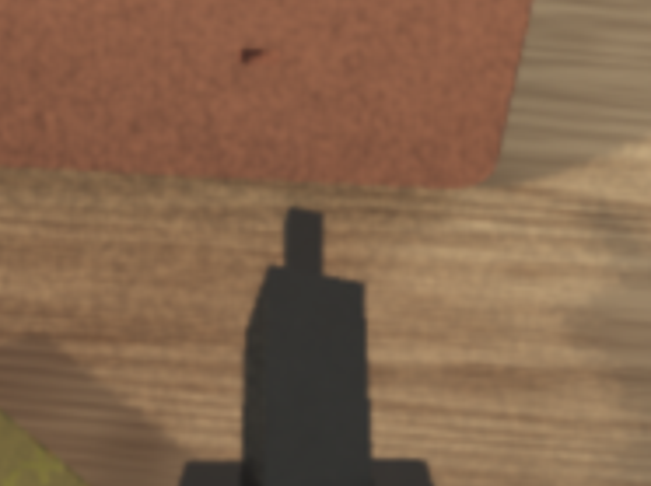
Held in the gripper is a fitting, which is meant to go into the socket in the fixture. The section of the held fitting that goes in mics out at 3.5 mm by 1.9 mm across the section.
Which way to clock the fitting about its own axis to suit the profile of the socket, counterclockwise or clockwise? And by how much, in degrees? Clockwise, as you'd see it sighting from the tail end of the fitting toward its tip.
Can't tell exactly from this view: somewhere between 0 deg and 38 deg counterclockwise. I'd look again from closer, or from another side.
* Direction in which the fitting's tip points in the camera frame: [-0.02, -0.69, 0.72]

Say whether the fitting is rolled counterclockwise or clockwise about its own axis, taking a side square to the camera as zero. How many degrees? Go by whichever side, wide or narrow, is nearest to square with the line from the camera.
Hard to tell from this view: probably between 47 deg clockwise and 9 deg clockwise. I'd look again from closer, or from another side.
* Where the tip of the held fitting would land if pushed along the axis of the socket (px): (310, 69)
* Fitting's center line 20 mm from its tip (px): (304, 359)
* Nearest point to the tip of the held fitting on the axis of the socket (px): (250, 204)
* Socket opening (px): (259, 57)
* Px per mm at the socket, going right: 9.6

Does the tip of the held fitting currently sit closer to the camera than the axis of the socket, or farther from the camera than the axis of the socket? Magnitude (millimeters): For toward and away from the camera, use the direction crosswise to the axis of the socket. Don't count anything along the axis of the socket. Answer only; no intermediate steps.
1.5 mm farther
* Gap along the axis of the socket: 18.7 mm

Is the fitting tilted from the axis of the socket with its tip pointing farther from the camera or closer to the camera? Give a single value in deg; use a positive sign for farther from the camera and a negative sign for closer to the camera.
15
